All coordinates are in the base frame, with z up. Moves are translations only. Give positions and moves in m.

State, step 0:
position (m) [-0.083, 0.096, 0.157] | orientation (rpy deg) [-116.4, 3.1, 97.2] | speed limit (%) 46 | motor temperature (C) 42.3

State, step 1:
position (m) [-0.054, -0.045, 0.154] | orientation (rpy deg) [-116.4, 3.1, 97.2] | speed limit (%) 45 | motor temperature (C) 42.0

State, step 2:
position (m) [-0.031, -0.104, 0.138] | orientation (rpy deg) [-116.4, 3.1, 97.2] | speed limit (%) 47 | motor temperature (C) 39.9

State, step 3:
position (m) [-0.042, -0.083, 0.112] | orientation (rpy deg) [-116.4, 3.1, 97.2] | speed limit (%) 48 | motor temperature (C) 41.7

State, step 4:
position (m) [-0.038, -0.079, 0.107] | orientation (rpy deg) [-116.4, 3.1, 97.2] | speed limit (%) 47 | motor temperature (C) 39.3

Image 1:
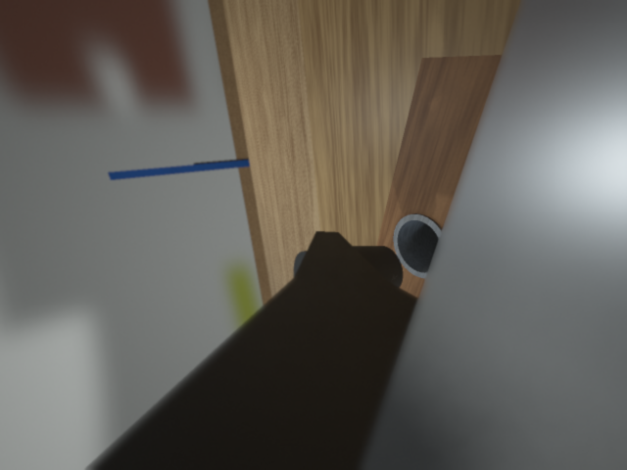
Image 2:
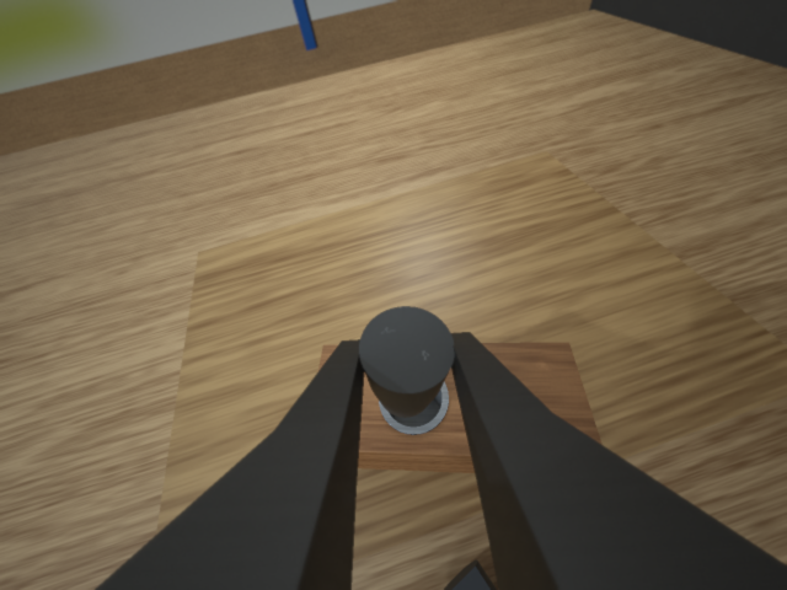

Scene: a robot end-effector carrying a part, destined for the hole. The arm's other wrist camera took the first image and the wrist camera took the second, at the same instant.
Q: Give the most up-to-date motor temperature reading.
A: 39.3 C
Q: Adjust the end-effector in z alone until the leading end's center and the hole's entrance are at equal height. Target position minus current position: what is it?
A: [0.000, 0.000, -0.022]
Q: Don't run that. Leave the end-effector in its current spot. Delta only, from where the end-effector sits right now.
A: [0.000, 0.000, 0.000]
